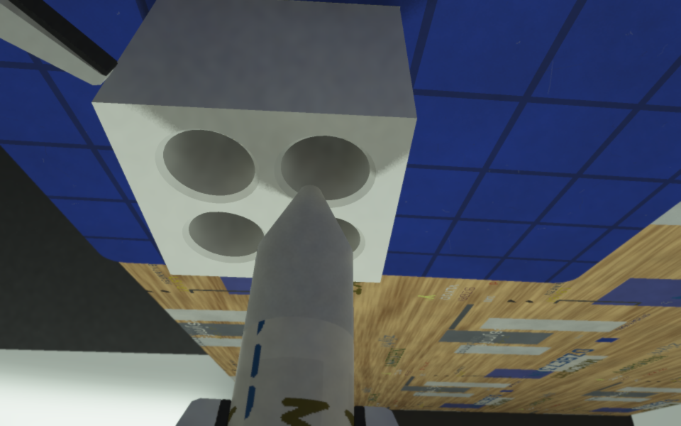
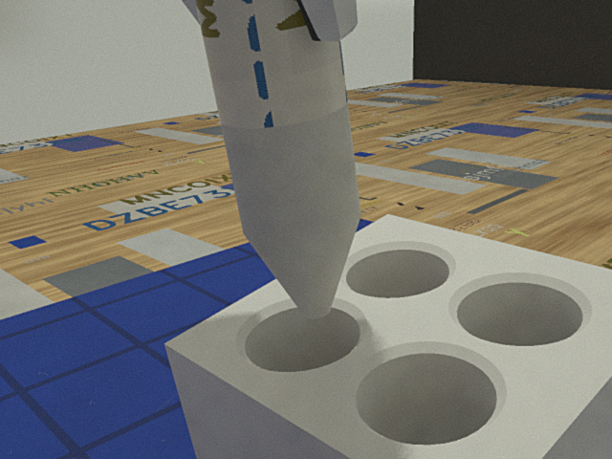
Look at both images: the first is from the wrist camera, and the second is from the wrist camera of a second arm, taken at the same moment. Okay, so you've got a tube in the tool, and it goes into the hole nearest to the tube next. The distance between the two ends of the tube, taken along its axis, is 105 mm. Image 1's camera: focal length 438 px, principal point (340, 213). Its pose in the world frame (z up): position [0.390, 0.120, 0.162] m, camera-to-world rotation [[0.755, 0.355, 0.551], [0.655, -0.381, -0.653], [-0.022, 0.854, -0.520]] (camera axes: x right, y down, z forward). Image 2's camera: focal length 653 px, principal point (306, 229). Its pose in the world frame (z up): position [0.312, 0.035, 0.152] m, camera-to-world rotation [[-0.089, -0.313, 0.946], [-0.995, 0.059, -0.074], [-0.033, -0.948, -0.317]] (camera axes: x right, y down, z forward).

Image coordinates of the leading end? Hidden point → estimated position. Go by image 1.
(310, 192)
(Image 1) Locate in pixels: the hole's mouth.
(325, 174)
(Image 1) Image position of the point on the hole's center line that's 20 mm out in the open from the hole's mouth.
(322, 220)
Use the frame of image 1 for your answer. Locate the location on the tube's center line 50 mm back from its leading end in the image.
(299, 335)
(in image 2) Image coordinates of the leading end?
(316, 311)
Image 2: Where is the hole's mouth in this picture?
(301, 330)
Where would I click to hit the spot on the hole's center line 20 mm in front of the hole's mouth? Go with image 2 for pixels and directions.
(288, 262)
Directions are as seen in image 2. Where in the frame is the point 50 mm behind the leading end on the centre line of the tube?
(284, 117)
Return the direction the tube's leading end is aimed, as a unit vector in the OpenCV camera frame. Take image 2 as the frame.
[0.14, 0.90, 0.41]
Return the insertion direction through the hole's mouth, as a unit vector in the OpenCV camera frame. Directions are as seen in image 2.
[0.14, 0.90, 0.41]
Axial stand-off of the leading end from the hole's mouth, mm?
6.2 mm
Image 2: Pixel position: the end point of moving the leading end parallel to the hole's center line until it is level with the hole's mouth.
(319, 331)
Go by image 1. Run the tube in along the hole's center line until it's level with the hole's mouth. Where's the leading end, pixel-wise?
(311, 178)
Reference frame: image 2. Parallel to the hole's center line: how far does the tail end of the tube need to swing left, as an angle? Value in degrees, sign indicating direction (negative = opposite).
0.0
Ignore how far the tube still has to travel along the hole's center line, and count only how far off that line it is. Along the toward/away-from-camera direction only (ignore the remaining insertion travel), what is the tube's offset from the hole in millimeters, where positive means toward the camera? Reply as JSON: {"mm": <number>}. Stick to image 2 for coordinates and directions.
{"mm": 2.1}
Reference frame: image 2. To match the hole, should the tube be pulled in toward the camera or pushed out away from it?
Pushed out
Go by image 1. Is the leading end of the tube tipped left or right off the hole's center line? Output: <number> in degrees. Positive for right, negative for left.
0.0
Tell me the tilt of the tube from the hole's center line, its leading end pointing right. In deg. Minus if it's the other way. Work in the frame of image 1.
0.0
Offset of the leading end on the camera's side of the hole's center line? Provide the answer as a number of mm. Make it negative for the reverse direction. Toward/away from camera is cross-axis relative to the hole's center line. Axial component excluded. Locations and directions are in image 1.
-2.5
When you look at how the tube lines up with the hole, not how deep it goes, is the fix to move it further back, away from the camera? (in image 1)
No
